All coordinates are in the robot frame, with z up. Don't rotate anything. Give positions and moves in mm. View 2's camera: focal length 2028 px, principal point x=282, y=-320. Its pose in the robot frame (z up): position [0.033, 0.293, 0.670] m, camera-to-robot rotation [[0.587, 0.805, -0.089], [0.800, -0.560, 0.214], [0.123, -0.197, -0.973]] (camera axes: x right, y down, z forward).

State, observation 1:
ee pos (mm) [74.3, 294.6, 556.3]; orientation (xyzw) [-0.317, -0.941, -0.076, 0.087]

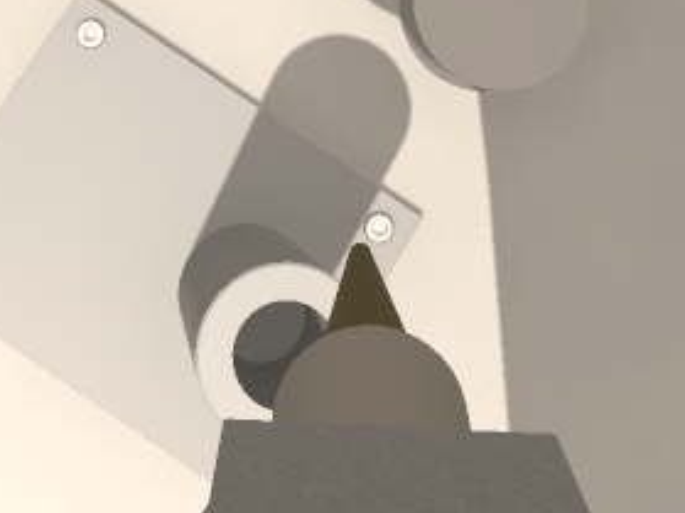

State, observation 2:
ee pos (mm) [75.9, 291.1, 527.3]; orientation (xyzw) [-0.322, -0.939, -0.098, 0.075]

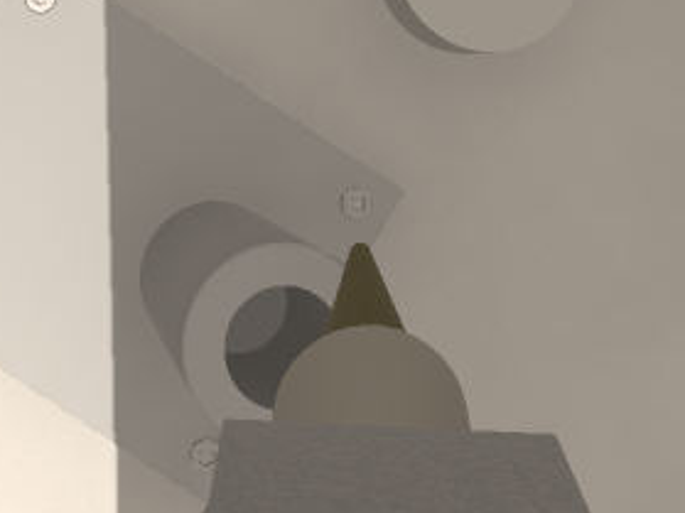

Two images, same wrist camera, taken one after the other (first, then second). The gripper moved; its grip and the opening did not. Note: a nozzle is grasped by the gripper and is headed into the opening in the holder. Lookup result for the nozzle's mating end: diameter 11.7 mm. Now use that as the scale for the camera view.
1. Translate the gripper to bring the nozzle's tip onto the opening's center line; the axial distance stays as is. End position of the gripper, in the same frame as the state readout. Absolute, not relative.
[79.0, 278.4, 527.3]
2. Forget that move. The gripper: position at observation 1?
[74.3, 294.6, 556.3]
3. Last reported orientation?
[-0.322, -0.939, -0.098, 0.075]
